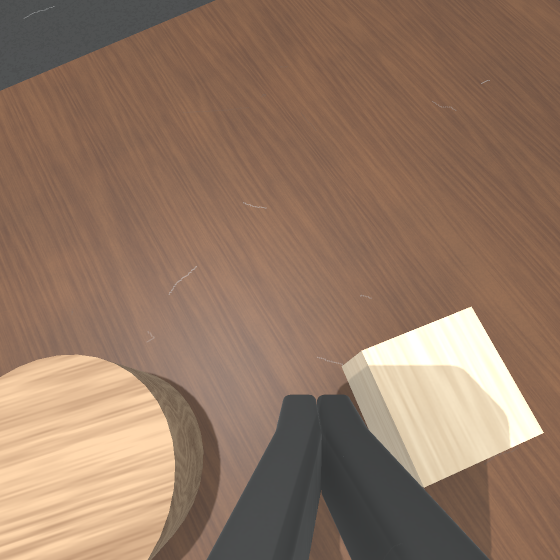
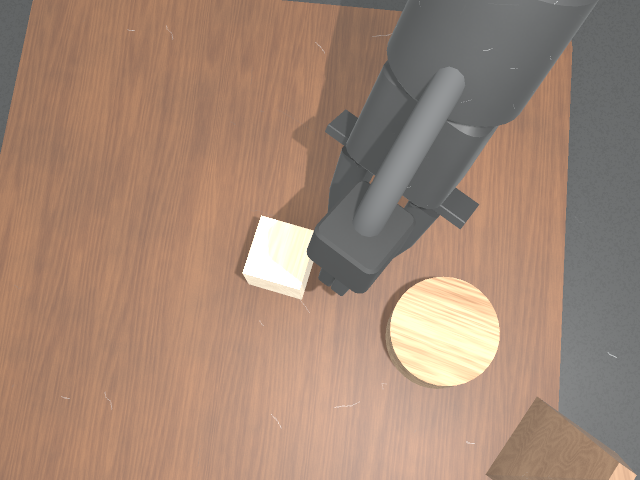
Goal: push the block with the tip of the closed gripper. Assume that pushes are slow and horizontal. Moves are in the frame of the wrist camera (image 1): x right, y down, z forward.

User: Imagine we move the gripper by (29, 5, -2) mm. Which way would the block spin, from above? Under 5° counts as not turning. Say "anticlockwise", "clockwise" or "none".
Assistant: anticlockwise
